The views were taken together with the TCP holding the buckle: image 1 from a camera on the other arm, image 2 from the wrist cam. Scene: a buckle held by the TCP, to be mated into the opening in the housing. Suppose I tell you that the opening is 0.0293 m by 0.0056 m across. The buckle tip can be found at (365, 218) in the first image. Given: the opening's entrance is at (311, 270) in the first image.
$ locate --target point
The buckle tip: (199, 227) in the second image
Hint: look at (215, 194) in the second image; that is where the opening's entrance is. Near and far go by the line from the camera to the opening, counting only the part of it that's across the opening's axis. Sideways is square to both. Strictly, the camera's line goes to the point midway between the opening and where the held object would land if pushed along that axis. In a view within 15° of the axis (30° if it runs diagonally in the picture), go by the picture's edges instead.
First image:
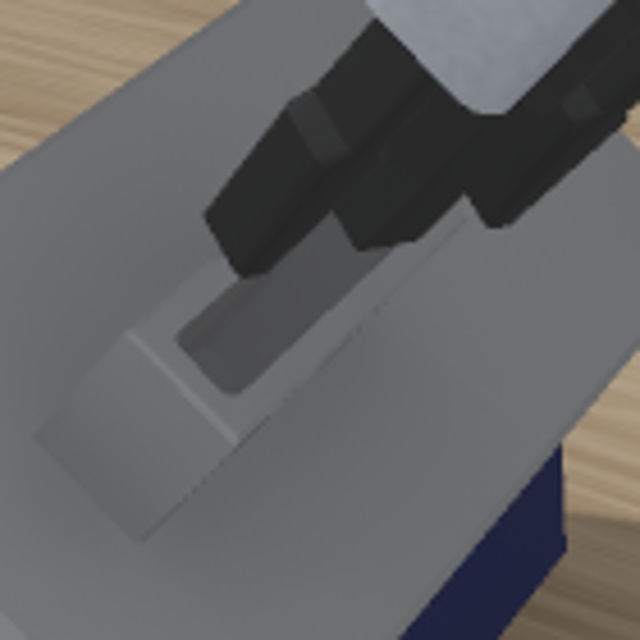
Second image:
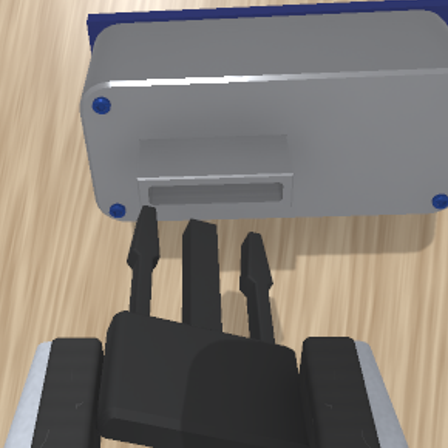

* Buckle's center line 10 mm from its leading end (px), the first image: (454, 126)
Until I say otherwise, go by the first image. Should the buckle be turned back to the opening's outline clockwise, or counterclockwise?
counterclockwise
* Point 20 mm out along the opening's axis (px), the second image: (219, 267)
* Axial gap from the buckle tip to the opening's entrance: 9 mm
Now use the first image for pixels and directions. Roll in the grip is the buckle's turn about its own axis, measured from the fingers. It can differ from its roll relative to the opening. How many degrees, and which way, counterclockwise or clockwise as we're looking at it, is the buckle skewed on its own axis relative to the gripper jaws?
20 degrees clockwise
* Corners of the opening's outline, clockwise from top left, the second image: (147, 186), (283, 182), (282, 201), (149, 205)
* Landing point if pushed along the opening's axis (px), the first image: (289, 297)
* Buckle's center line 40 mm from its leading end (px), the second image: (203, 423)
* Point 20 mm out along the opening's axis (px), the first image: (481, 92)
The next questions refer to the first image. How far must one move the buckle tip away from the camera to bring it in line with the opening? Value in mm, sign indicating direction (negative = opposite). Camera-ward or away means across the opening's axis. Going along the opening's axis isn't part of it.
+4
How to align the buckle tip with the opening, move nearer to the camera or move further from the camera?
Further
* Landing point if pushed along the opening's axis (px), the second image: (198, 195)
